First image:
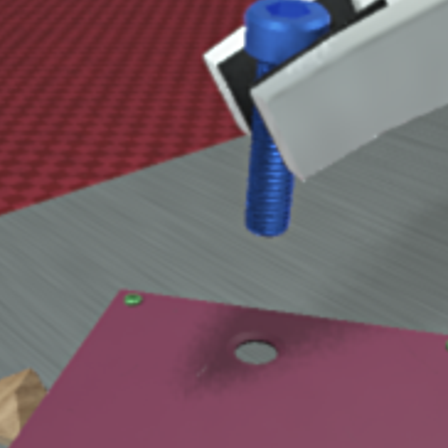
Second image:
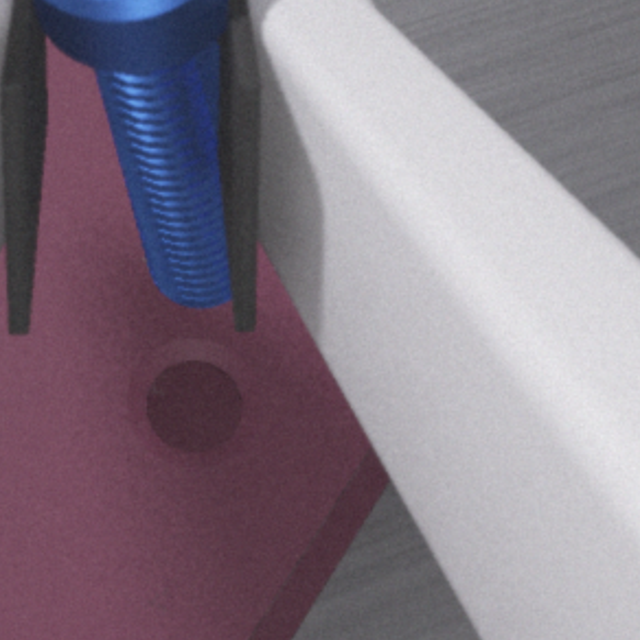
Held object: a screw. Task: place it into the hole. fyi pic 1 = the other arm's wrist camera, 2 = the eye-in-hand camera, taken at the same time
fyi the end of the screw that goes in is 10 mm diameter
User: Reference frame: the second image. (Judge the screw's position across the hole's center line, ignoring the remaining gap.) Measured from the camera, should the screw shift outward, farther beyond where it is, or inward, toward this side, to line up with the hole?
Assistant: Outward

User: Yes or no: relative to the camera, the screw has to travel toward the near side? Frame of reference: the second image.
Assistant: No

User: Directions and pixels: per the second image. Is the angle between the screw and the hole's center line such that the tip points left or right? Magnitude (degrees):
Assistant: right, 8 degrees
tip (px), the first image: [266, 225]
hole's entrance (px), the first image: [256, 347]
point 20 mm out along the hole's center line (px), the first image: [258, 275]
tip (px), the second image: [203, 261]
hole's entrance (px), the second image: [194, 401]
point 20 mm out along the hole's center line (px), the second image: [199, 311]
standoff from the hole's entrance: 32.3 mm
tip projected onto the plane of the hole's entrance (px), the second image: [194, 415]
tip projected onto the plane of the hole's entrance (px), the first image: [262, 346]

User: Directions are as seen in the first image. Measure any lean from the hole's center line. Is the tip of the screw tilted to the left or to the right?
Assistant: The tip is tilted to the left.

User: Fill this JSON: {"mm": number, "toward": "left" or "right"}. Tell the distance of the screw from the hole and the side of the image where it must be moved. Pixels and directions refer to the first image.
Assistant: {"mm": 1.4, "toward": "left"}

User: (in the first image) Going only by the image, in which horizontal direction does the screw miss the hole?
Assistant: Rightward
